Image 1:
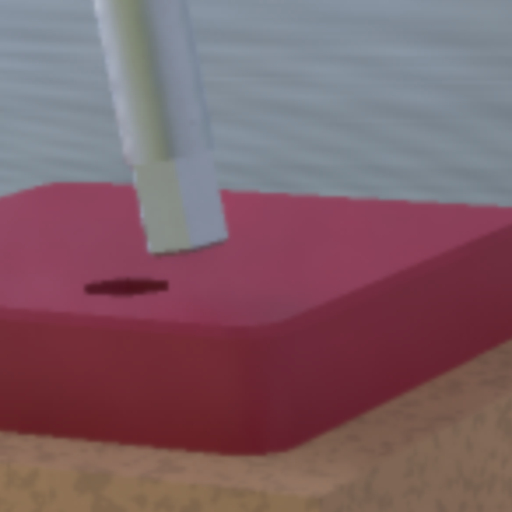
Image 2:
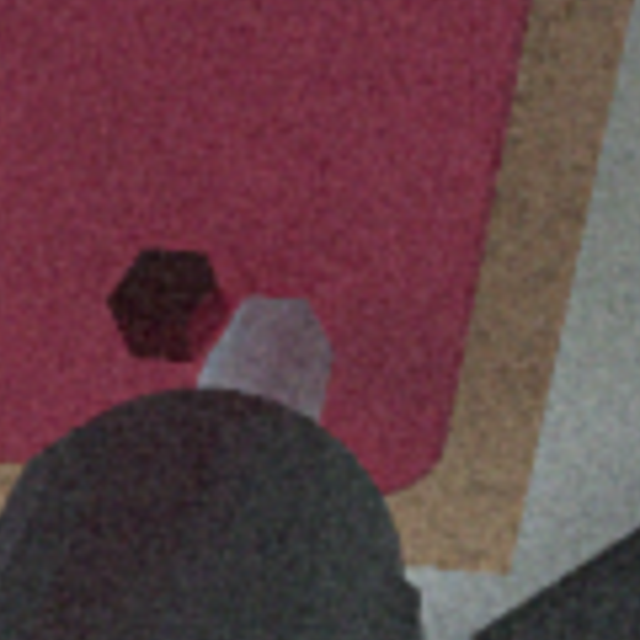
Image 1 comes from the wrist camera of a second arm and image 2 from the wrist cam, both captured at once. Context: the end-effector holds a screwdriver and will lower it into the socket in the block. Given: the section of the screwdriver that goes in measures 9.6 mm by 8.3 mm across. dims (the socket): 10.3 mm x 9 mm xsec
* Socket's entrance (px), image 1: [126, 287]
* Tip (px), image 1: [188, 248]
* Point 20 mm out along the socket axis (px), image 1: [118, 102]
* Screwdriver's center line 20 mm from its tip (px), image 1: [152, 62]
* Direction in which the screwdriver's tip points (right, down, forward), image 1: [0.18, 0.97, 0.16]
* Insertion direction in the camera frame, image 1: [0.03, 0.97, 0.23]
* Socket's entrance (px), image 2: [168, 306]
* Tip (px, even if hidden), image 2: [274, 348]
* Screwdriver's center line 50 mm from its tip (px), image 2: [203, 583]
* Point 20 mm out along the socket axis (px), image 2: [178, 381]
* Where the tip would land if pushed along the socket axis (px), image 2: [270, 331]
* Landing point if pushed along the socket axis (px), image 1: [190, 294]

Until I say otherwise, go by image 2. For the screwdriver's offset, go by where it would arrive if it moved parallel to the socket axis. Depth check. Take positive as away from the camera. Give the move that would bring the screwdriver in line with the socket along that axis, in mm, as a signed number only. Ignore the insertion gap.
-4.0

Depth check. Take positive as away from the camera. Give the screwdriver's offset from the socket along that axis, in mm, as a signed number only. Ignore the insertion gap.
+4.0

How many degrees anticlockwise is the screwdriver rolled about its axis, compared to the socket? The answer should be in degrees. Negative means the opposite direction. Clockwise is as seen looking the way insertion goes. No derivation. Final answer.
+5

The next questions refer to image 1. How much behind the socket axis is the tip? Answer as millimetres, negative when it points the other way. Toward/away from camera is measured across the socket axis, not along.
-5.5

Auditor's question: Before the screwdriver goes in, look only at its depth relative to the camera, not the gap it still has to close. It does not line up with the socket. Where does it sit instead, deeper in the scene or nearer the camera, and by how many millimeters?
Nearer the camera, 5.5 mm

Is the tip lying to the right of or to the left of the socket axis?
Right

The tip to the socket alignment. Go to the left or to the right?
Left
